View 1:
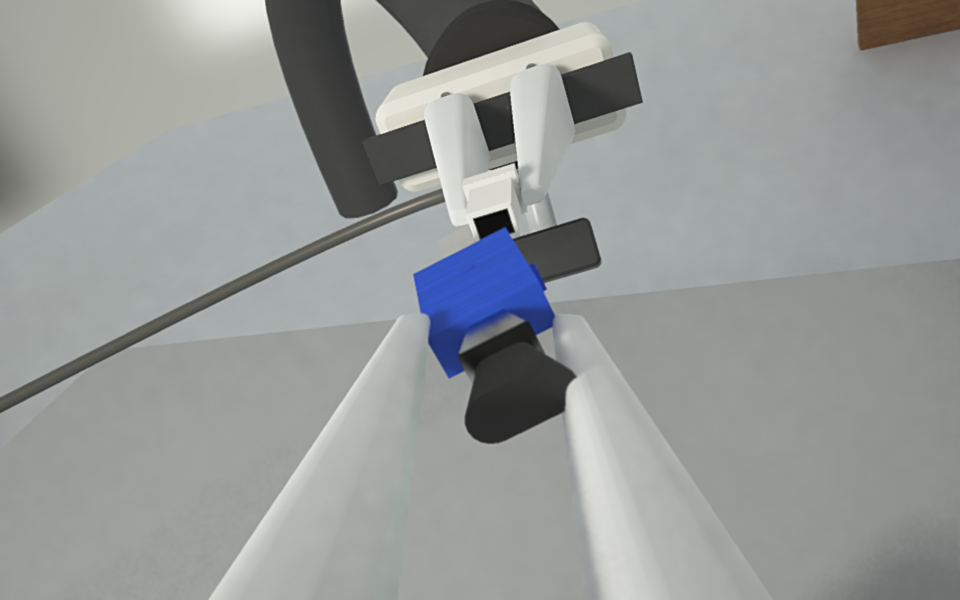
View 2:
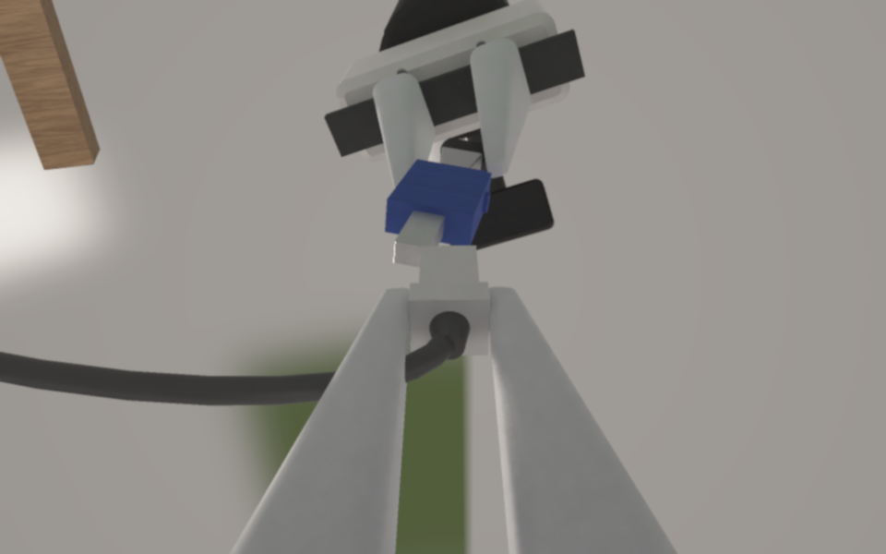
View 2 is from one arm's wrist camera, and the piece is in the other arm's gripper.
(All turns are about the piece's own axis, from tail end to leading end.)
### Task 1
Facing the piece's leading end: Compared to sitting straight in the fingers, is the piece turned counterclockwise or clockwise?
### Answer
clockwise

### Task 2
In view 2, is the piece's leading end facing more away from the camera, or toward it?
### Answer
toward

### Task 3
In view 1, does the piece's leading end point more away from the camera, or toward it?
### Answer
away

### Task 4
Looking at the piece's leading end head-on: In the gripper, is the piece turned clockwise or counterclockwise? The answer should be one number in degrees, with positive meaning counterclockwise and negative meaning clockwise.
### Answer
-25

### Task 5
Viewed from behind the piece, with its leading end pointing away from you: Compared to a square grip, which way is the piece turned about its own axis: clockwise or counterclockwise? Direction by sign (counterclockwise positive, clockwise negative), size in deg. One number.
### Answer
25

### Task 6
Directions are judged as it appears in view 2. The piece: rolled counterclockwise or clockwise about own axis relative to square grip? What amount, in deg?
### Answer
clockwise, 25 degrees
